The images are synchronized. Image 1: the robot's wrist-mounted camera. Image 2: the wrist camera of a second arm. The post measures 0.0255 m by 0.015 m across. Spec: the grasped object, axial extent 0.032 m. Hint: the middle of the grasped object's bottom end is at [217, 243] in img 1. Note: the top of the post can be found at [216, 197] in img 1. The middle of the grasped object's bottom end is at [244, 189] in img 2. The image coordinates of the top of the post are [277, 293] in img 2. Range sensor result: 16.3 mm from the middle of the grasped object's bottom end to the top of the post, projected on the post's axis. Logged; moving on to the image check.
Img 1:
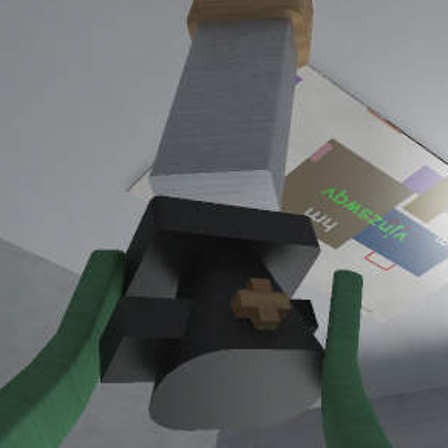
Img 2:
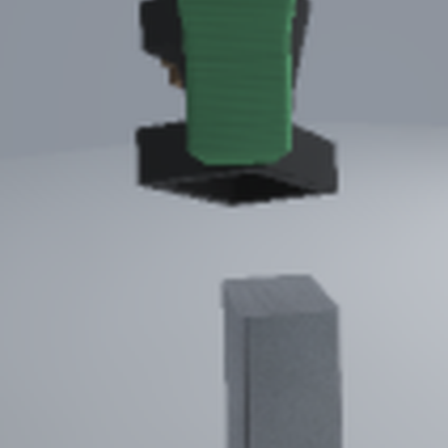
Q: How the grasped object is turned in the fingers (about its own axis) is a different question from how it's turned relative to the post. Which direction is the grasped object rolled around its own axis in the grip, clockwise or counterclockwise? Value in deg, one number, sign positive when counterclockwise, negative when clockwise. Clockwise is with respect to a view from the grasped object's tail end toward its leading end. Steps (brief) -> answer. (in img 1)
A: Across its leading end, its midline runs from [133, 235] to [290, 251]
Square in the fingers, that would run from [129, 259] to [297, 229]
So it's rolled about 23° clockwise
Answer: -23

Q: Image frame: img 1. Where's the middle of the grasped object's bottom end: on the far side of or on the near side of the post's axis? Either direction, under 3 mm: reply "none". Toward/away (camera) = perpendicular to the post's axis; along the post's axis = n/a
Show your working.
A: Img 1: leading end at [217, 243], post at [216, 197]
Img 2: leading end at [244, 189], post at [277, 293]
Let g be the gap along the axis, d the offset away from img 1's camera, and s the offset to the right in img 1
s ≈ 2.0 mm
In img 1 it looks 8.6 mm out along the axis: 0.74 g + 0.67 d - 0.01 s = 8.6
In img 2 it looks -4.8 mm across the axis (right is positive): 0.98 d + 0.18 s = -4.8
Solving: g = 16.4 mm, d = -5.3 mm
Answer: Near side

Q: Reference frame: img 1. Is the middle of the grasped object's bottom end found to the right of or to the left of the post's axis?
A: Right

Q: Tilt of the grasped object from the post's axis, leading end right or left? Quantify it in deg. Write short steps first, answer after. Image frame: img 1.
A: Leading end at [217, 243]
30 mm back along its center line: [244, 380]
If it were straight, that would be at [188, 390]
The difference has a component of 53.2 px right
At about 6.31 px/mm, that's 53.2 / 6.31 = 8.4 mm
Its tail end leans asin(8.4 / 30) = 16° that way, so its leading end points left
Answer: Left, 16 deg

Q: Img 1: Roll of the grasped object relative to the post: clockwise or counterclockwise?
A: Clockwise

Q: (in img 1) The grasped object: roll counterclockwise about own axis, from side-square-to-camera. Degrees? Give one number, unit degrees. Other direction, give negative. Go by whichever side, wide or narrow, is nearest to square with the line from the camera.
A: -28

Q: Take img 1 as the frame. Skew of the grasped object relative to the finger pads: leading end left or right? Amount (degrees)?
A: Left, 20 deg
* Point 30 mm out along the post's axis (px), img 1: [190, 319]
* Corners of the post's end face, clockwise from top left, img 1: [146, 176], [270, 169], [280, 217], [165, 224]
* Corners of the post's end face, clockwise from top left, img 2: [221, 279], [308, 273], [341, 310], [240, 318]
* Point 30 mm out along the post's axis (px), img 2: [272, 104]
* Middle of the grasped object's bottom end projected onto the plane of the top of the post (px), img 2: [247, 290]
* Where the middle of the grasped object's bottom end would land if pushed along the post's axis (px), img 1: [229, 182]
